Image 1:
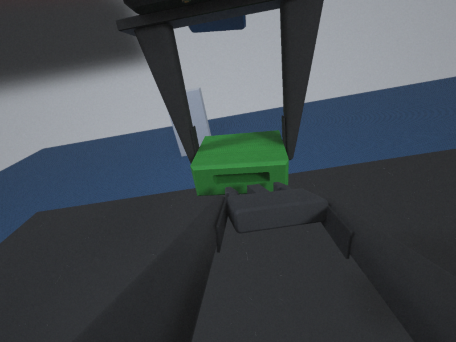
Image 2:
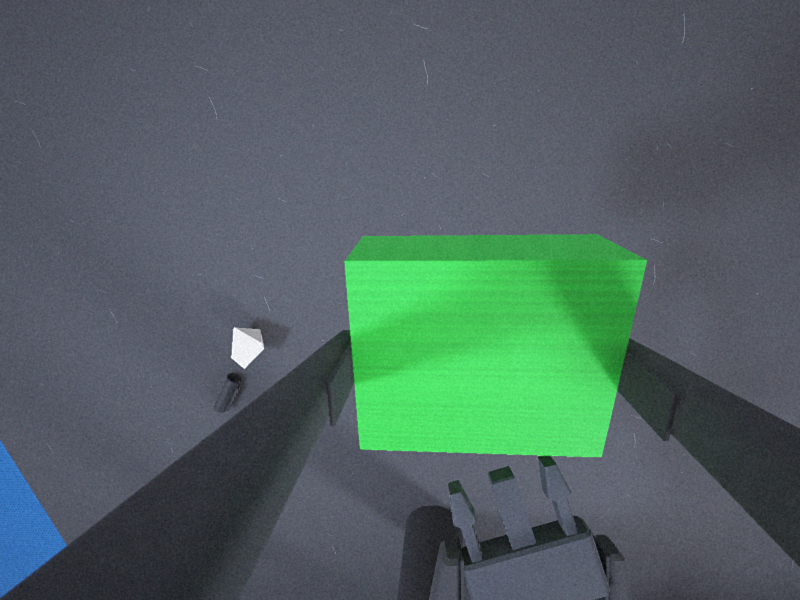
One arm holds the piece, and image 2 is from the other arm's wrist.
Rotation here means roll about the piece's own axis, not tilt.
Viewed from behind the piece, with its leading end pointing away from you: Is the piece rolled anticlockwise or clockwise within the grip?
Anticlockwise

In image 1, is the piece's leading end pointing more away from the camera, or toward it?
Away

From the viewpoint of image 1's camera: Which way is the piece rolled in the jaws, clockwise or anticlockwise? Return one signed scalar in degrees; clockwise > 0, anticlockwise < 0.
-3.0

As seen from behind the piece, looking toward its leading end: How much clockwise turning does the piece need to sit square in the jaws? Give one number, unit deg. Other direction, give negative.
3.0

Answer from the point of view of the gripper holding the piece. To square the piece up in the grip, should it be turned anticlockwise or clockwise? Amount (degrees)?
3.0° clockwise
